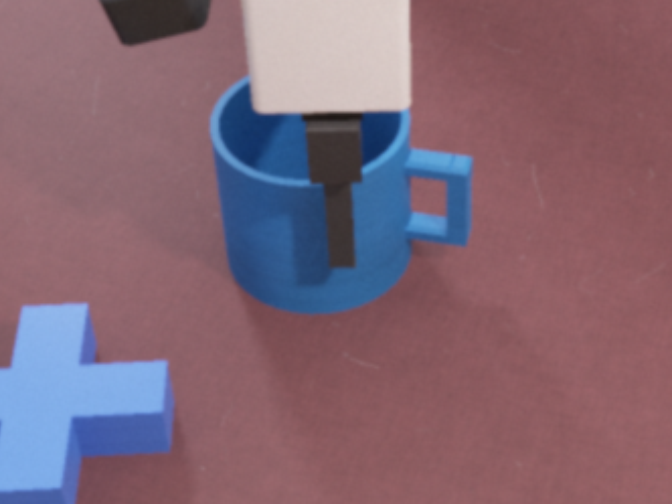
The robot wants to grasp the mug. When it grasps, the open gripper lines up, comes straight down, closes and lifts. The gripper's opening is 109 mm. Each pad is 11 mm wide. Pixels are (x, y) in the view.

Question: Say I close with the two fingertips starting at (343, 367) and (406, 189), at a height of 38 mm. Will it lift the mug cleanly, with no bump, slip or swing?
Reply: No.
